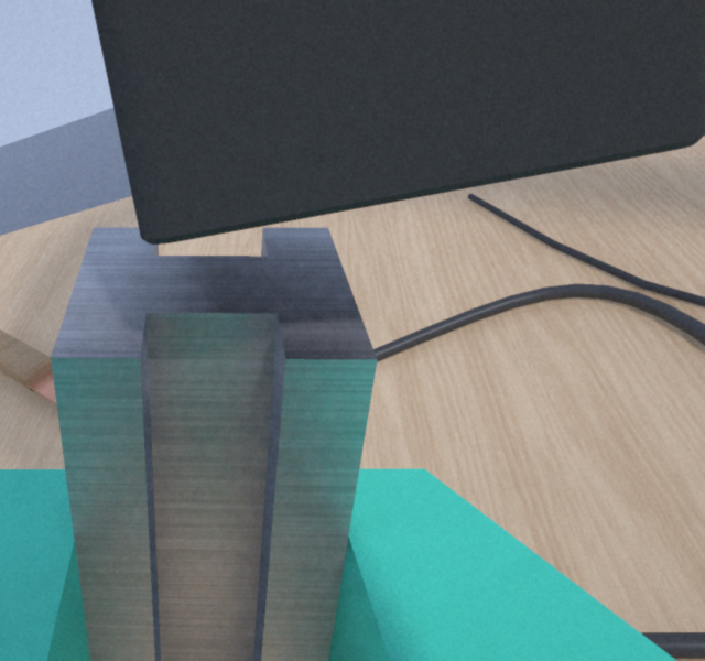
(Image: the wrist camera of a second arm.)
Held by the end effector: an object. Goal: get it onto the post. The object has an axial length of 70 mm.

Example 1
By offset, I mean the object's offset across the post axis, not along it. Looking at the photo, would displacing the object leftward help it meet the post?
Yes
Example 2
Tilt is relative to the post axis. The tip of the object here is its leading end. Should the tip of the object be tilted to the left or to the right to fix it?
The tip should be tilted to the left.
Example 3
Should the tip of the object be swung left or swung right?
It should be swung left.
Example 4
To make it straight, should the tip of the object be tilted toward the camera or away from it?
The tip should be tilted 14° away from the camera.
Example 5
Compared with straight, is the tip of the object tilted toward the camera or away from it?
The tip is tilted 14° toward the camera.
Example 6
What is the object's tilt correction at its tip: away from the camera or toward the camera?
The tip needs 14° away from the camera.
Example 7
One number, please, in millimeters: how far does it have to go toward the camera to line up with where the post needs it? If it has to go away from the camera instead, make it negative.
+1 mm
